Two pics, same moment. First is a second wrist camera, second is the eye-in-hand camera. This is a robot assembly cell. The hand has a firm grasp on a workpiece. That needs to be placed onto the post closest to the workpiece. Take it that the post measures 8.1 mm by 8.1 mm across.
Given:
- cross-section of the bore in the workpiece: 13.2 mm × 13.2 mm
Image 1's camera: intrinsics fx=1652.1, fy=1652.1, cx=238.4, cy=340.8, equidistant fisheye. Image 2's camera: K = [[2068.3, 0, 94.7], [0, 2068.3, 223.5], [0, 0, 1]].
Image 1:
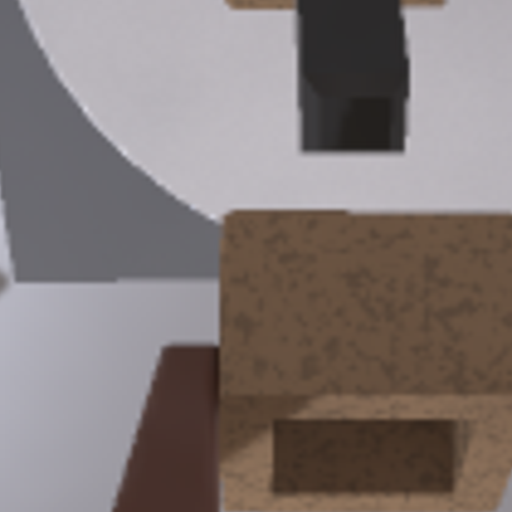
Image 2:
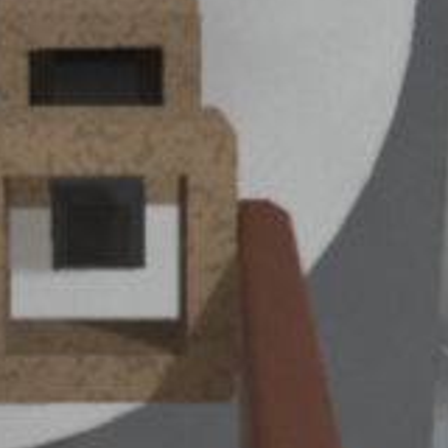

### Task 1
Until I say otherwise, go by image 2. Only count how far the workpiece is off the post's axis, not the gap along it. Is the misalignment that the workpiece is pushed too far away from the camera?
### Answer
No

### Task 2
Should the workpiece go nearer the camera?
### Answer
No

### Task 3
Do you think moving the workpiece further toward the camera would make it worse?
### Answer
Yes

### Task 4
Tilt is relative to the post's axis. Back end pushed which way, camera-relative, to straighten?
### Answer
Away from the camera.

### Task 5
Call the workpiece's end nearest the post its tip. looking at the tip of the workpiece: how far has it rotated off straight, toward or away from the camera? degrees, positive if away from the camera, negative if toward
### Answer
+15°

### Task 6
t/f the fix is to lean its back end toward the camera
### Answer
false
